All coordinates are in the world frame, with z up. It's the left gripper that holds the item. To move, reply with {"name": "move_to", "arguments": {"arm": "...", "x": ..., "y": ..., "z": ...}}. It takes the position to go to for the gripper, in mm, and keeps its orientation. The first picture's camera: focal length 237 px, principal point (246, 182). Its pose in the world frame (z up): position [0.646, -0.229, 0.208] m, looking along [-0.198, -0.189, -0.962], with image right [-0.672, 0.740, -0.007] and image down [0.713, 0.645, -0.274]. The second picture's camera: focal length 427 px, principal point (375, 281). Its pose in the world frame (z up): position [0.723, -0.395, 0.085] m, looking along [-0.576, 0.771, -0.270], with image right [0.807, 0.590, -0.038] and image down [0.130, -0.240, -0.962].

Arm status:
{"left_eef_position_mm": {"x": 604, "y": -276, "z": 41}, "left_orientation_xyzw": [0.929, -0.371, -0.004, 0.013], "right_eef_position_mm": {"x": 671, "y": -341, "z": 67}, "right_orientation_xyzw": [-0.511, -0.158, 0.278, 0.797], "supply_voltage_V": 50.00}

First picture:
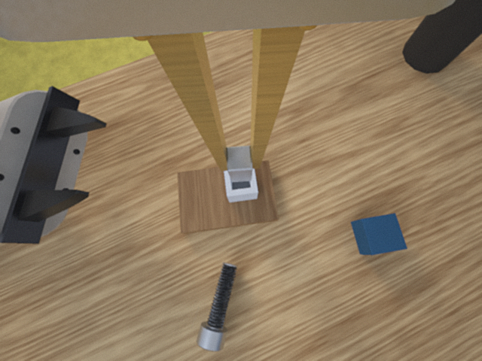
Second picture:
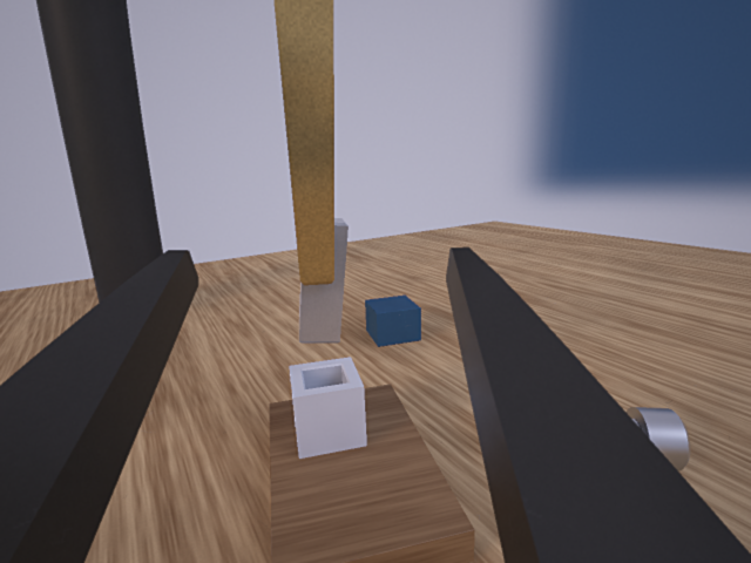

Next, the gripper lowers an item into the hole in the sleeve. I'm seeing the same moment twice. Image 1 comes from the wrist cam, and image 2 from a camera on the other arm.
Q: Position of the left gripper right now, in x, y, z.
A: {"x": 604, "y": -276, "z": 41}
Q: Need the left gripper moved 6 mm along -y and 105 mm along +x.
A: {"name": "move_to", "arguments": {"arm": "left", "x": 709, "y": -282, "z": 41}}
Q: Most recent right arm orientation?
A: [-0.511, -0.158, 0.278, 0.797]
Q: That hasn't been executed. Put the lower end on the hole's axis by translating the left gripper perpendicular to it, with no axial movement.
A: {"name": "move_to", "arguments": {"arm": "left", "x": 606, "y": -276, "z": 41}}
